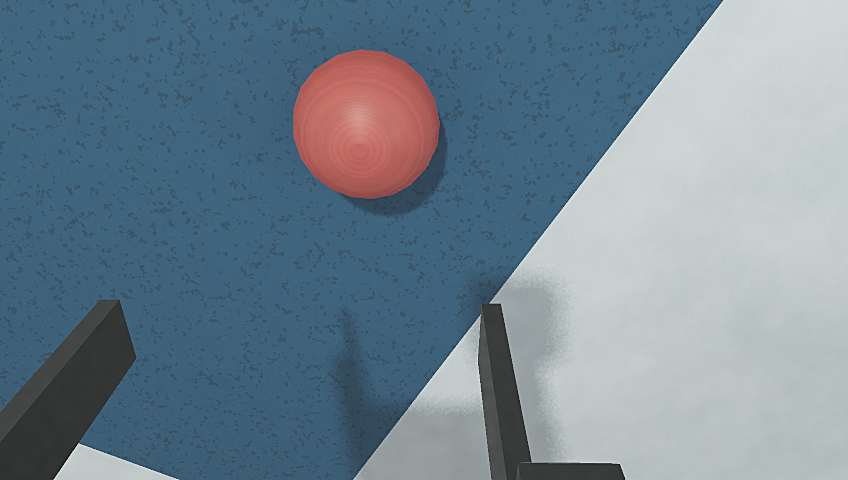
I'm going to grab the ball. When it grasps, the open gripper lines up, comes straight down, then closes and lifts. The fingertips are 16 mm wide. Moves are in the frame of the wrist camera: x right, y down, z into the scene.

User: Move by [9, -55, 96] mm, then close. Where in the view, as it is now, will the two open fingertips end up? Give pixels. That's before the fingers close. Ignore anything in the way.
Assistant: [279, 148] and [478, 150]

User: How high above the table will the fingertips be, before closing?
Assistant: 79 mm

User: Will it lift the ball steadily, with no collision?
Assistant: No.
